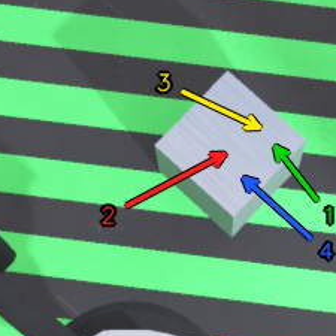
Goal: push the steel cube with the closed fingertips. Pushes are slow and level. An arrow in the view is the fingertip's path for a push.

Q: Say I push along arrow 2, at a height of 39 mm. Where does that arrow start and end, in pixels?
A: From (127, 205) to (224, 154)

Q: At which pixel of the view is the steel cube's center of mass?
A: (229, 156)

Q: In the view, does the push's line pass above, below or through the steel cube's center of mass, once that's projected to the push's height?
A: Through it

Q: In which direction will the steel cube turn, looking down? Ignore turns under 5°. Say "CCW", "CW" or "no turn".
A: no turn
